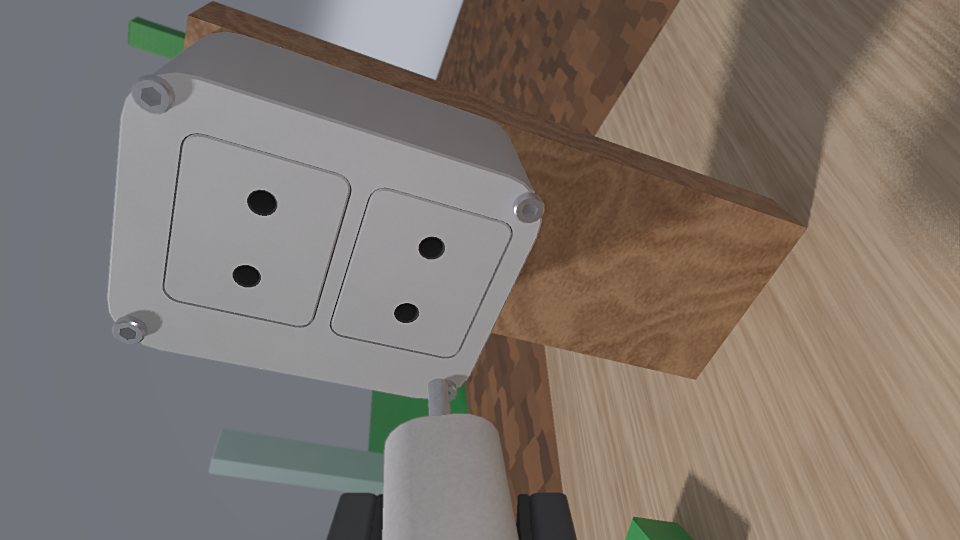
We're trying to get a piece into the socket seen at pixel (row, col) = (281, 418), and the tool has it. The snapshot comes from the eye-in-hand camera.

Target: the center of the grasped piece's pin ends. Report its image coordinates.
(439, 415)
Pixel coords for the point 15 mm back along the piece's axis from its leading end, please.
(443, 469)
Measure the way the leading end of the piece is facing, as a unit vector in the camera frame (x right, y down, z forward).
[-0.12, -0.54, 0.83]
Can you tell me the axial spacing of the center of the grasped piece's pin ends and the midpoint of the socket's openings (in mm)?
20.5
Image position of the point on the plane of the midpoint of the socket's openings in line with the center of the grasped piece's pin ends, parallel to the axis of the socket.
(434, 355)
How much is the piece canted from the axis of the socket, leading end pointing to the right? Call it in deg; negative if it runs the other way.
0
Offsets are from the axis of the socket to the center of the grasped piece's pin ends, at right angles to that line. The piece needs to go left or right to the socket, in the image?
Left
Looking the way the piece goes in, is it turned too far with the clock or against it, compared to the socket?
Against it
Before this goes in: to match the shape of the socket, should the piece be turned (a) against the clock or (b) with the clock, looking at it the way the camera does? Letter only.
b
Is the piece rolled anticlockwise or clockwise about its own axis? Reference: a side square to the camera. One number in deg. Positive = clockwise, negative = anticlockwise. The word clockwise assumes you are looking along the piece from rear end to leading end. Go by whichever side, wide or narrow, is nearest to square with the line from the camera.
1
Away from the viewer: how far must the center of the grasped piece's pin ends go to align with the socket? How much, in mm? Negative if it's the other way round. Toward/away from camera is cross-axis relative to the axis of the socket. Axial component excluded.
-22.9
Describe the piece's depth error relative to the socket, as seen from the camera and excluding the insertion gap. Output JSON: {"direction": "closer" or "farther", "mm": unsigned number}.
{"direction": "farther", "mm": 22.9}
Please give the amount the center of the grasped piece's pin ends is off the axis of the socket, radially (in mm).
23.0
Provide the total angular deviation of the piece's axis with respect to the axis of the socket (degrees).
0
